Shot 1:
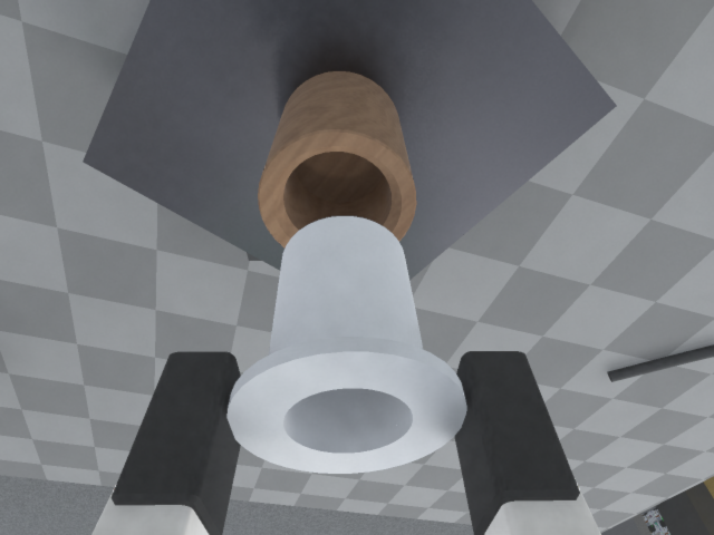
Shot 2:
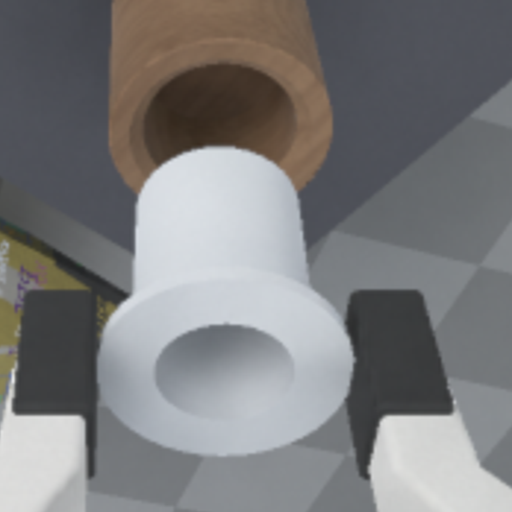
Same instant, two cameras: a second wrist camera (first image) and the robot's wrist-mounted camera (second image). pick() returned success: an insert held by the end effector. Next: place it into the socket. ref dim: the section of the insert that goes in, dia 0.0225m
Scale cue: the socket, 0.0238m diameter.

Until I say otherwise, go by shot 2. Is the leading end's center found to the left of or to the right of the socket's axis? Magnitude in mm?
left, 1 mm
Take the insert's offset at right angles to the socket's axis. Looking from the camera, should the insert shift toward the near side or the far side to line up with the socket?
Far side
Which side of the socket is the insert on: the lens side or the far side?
the lens side
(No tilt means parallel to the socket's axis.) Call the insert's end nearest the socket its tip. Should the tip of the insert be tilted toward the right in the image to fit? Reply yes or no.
no
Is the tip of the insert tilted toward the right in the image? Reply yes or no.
yes
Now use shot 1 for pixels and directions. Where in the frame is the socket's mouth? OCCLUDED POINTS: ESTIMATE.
(337, 207)
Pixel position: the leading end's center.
(343, 266)
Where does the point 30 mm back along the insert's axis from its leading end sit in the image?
(348, 420)
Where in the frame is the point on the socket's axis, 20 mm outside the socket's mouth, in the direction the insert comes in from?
(335, 266)
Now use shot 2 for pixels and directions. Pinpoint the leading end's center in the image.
(217, 213)
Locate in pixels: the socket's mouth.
(220, 136)
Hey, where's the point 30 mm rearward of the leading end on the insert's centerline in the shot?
(224, 370)
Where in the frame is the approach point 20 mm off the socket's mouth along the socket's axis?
(228, 221)
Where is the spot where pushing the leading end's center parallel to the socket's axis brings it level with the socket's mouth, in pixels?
(210, 132)
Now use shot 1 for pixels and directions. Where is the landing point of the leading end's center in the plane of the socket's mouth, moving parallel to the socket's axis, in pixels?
(344, 210)
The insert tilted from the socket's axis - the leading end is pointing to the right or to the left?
left
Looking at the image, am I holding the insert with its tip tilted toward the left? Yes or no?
Yes
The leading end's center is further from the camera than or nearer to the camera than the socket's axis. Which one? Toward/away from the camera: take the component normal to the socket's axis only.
further
